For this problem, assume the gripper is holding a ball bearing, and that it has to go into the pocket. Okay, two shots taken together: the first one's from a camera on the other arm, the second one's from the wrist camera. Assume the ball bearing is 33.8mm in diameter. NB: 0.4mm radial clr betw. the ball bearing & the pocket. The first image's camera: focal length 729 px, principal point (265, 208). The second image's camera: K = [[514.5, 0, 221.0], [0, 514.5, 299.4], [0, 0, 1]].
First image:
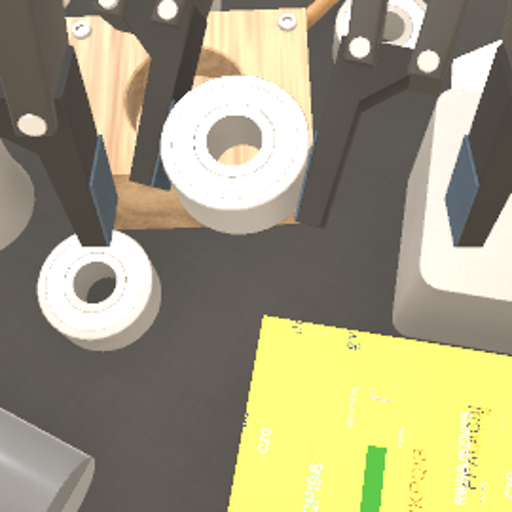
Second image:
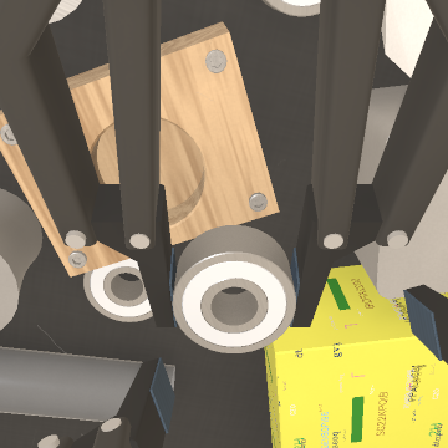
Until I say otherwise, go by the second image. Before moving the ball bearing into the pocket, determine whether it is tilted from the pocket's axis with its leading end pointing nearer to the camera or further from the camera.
Nearer

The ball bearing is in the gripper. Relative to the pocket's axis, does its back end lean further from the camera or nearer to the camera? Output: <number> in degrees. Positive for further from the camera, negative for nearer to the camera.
2

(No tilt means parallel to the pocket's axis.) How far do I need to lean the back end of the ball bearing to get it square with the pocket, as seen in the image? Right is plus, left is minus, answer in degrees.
2°

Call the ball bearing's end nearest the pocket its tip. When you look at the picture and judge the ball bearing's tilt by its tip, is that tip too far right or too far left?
The tip is too far right.

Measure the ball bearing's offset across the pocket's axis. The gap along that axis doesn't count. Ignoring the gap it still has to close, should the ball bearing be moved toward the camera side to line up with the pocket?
Yes

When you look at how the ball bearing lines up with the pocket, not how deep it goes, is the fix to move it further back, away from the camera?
No
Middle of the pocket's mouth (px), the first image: (186, 97)
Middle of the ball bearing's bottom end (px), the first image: (242, 168)
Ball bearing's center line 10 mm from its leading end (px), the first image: (237, 150)
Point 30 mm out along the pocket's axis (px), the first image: (170, 32)
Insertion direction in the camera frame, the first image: [0.03, 0.39, 0.92]
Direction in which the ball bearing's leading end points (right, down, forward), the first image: [0.08, 0.36, 0.93]
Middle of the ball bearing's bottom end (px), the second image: (233, 276)
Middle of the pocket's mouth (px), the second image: (147, 177)
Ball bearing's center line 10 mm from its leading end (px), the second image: (234, 295)
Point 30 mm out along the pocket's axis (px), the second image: (137, 216)
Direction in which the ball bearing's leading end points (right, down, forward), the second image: [0.00, -0.56, 0.83]
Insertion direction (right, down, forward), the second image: [-0.04, -0.53, 0.85]
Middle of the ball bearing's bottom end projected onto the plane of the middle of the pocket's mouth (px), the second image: (230, 250)
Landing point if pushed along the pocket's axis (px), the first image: (245, 196)

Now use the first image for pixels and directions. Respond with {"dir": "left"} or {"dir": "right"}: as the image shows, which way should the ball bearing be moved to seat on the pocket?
{"dir": "left"}
